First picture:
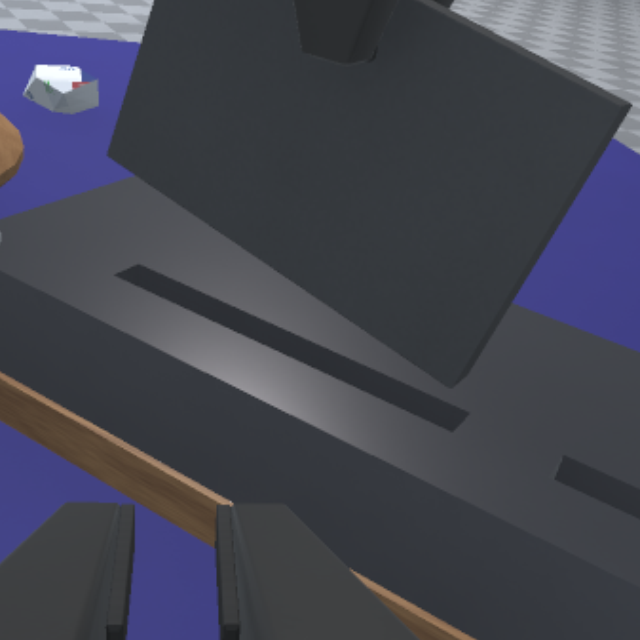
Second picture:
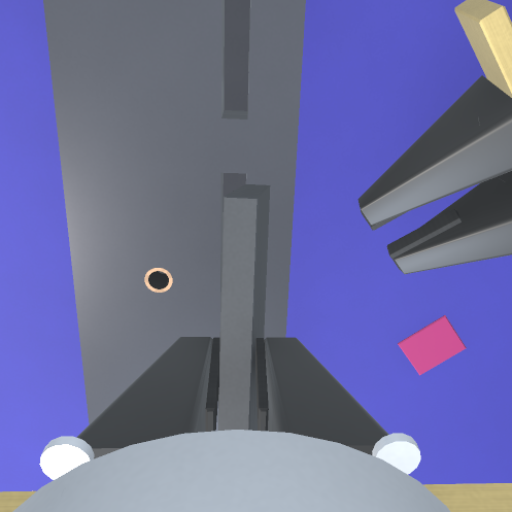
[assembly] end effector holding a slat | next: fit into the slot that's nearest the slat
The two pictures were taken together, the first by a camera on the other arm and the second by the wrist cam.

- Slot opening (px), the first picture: (278, 338)
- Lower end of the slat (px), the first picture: (276, 259)
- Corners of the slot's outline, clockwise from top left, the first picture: (113, 275), (138, 263), (470, 413), (452, 432)
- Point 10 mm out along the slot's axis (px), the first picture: (287, 284)
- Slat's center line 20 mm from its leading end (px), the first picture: (329, 138)
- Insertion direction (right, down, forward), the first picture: [-0.14, 0.85, 0.51]
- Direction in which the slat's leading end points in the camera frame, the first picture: [-0.36, 0.79, 0.50]
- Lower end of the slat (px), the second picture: (253, 305)
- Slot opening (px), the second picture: (232, 281)
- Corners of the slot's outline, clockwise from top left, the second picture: (221, 172), (246, 173), (241, 374), (220, 373)
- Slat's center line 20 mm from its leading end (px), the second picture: (246, 330)
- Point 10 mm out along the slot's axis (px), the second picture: (231, 296)
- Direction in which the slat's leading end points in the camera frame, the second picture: [0.02, -0.17, 0.98]
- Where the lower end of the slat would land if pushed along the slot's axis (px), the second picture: (252, 279)
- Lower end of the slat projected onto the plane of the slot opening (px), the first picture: (260, 353)
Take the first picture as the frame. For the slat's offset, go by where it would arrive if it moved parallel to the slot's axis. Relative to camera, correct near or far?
Far
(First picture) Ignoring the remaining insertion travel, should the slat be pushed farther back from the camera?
Yes.
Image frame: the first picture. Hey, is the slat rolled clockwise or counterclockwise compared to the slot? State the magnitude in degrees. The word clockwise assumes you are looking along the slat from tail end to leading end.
0°
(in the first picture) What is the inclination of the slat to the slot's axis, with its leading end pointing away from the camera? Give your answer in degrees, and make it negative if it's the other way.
0
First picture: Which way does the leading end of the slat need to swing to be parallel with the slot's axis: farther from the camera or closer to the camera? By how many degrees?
0°
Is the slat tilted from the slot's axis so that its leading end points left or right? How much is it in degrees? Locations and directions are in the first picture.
13° left
